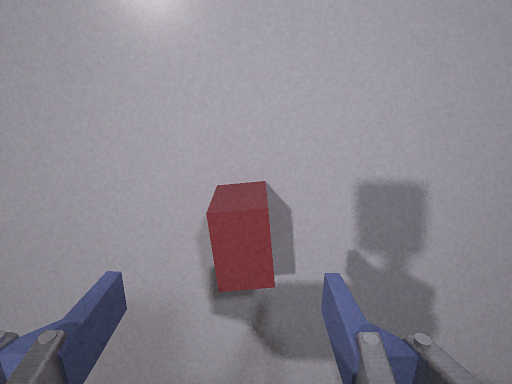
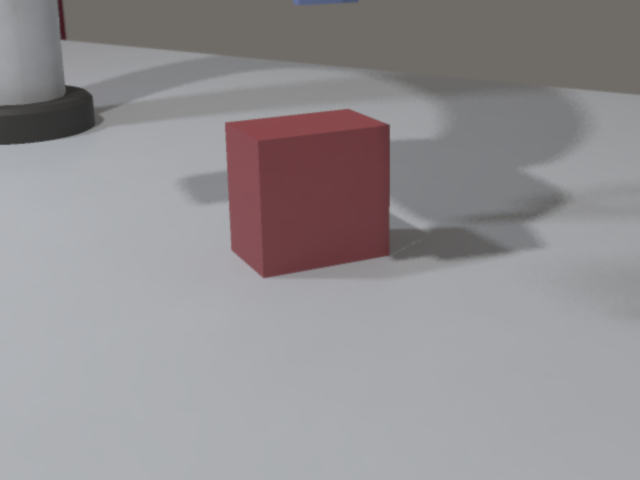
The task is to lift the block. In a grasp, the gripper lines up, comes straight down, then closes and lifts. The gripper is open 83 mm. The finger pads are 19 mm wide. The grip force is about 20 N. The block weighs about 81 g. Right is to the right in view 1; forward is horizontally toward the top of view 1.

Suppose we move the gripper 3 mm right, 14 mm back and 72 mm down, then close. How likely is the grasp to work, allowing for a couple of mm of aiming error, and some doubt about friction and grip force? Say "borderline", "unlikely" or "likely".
likely

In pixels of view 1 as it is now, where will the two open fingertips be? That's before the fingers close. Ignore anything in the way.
(176, 240) and (303, 241)

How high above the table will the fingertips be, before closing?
27 mm
